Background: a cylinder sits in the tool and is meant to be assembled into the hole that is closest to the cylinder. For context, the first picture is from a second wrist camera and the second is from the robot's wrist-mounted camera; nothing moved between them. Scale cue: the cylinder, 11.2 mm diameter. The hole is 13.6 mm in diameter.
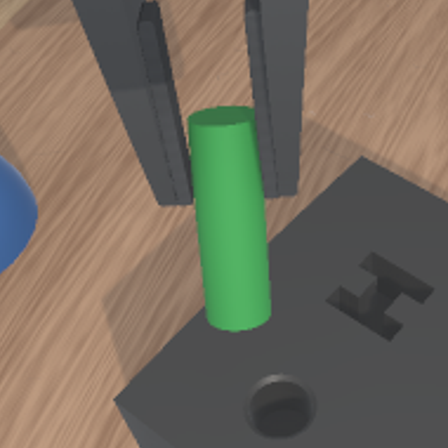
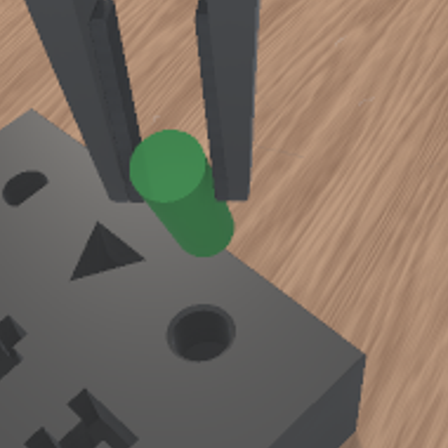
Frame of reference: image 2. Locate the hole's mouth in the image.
(200, 332)

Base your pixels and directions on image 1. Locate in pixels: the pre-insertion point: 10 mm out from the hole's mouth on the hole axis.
(276, 383)

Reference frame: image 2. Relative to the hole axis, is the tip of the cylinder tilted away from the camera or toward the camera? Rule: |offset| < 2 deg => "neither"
Away

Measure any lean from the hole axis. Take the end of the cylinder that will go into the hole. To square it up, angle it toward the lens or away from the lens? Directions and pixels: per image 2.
Toward the lens

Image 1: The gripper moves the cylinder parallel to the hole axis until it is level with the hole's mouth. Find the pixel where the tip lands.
(259, 408)

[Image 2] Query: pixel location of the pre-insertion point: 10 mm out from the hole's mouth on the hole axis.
(195, 307)

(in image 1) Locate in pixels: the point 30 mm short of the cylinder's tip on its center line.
(225, 148)

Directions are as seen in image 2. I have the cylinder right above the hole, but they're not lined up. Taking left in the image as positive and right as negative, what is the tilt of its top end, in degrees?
7°

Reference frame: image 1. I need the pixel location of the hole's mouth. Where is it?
(280, 406)

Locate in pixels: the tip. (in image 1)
(239, 313)

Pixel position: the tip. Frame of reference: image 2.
(204, 228)

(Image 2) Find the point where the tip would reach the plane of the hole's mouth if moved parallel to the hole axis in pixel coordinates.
(220, 332)

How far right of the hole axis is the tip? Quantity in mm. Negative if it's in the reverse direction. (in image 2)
+4.4

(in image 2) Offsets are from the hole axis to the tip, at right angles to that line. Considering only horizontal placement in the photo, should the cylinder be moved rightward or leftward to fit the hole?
It should be moved leftward.

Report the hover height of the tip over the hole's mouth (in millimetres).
36.0 mm
